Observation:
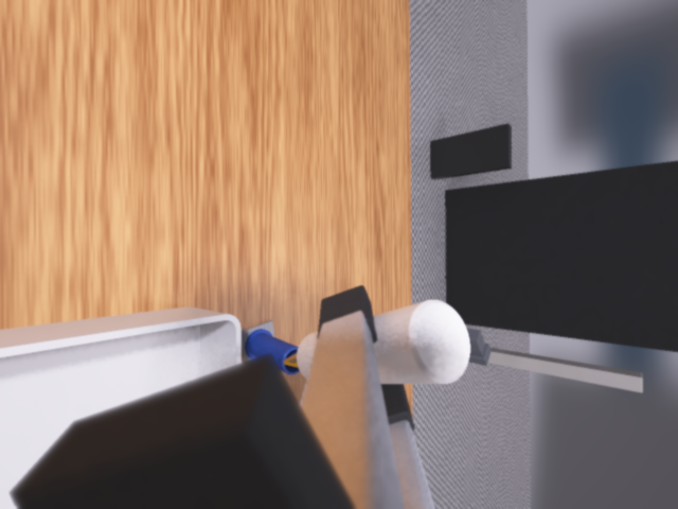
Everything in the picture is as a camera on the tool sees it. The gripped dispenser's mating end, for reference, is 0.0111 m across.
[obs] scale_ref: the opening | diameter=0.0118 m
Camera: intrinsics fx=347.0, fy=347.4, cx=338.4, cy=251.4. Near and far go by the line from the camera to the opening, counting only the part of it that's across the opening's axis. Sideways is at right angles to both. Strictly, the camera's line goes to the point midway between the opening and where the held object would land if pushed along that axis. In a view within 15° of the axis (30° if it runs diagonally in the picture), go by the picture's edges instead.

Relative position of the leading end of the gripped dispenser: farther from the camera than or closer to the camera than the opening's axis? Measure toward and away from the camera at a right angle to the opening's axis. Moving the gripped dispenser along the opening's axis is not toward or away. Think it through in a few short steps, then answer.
Tip at (285, 361), opening at (294, 361)
Gap along the axis ≈ 7.3 mm
Pushed straight in, it lands at (277, 358)
Its miss has a component of 16.5 px closer to the camera
Scale that way ≈ 1.6 px/mm
Offset = 16.5 / 1.6 = 10.3 mm
Final answer: Closer
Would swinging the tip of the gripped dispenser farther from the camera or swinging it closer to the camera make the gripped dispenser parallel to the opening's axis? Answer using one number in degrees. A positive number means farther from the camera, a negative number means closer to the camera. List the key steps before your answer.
Tip at (285, 361)
50 mm back along its center line: (336, 354)
If it were straight, that would be at (358, 397)
The difference has a component of 29.7 px closer to the camera
At about 1.94 px/mm, that's 29.7 / 1.94 = 15.3 mm
Its back end leans asin(15.3 / 50) = 18° that way, so its tip points farther from the camera
Final answer: -18
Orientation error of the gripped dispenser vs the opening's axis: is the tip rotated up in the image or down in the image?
Down
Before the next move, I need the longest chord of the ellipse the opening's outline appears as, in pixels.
24
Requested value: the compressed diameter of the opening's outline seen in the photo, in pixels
18
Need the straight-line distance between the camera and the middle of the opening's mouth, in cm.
18.7 cm
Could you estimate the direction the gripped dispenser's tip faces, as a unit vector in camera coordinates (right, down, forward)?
[-0.49, 0.31, 0.81]
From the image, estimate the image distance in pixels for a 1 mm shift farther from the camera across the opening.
1.5
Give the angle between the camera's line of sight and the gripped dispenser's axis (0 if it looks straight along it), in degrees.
21
